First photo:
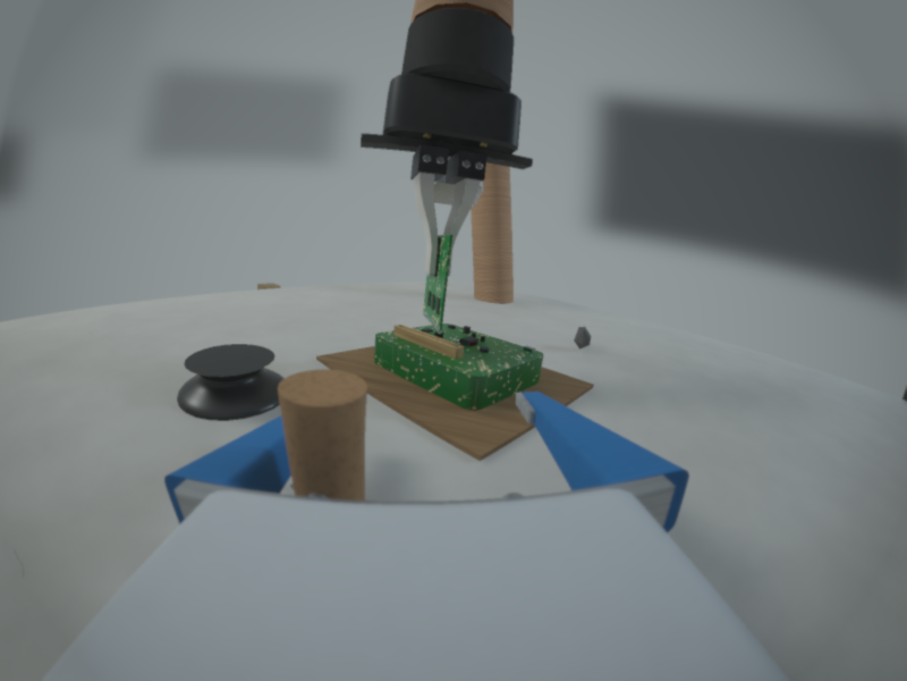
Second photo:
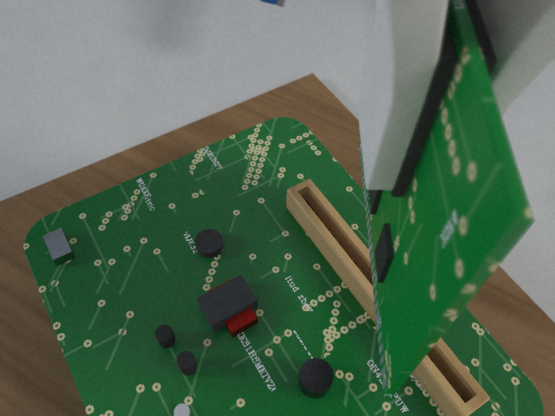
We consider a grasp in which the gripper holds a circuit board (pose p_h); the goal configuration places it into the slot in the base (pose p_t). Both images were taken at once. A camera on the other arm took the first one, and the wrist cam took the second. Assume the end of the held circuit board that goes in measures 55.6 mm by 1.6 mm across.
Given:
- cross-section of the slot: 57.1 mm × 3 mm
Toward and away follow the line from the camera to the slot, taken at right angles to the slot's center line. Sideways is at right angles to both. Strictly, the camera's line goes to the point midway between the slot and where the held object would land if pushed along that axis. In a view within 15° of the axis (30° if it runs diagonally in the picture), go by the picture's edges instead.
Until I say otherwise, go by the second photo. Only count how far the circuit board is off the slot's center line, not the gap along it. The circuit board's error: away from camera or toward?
Away from the camera.

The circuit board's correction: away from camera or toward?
Toward the camera.

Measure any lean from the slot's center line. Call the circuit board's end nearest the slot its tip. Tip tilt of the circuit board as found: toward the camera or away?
As found, the tip is tilted 2° away from the camera.

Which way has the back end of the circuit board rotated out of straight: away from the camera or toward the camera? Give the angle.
Toward the camera, 2°

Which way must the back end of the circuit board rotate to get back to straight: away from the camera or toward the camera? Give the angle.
Away from the camera, 2°

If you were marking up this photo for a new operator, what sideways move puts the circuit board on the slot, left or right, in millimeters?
Right, 2.6 mm

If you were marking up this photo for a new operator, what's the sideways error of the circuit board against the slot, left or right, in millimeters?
Left, 2.6 mm

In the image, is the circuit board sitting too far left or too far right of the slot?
Left

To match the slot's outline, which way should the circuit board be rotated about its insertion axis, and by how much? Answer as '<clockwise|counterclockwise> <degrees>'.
counterclockwise 33
